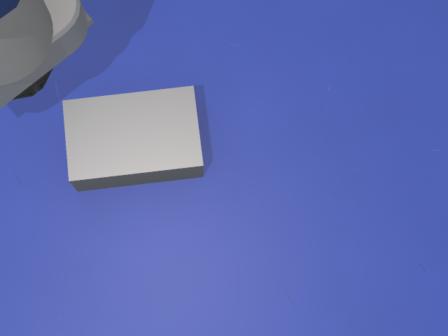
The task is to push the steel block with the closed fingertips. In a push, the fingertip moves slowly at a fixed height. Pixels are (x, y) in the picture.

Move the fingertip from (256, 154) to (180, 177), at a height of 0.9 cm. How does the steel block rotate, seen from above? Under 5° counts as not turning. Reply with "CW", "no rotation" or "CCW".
CW
